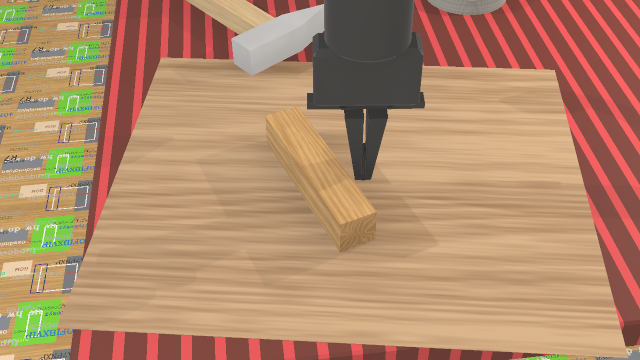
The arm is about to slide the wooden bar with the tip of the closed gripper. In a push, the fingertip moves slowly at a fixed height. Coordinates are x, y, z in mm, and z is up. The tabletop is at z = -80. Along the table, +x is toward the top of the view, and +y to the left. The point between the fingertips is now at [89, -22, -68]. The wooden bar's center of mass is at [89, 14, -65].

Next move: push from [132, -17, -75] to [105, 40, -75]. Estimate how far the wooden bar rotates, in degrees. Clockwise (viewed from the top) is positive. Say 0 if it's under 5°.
-32
